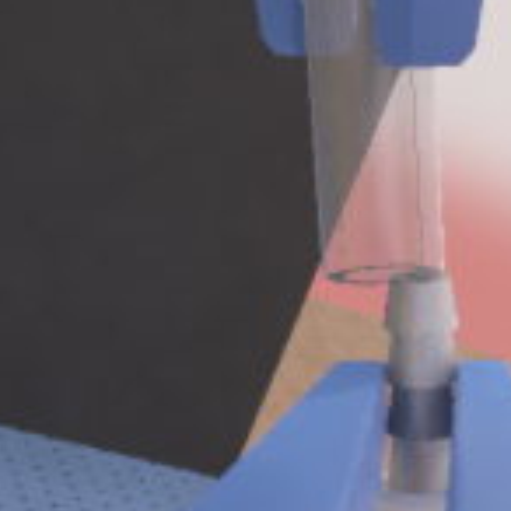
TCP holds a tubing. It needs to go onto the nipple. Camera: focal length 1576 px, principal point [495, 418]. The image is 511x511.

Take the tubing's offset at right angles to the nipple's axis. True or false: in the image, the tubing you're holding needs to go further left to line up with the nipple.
False
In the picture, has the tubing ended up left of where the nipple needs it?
Yes
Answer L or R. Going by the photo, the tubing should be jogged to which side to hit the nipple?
R
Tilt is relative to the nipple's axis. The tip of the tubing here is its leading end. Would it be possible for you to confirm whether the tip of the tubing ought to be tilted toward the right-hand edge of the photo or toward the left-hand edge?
It ought to be tilted toward the left-hand edge.
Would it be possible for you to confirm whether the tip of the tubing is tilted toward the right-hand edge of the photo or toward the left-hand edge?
It is tilted toward the right-hand edge.
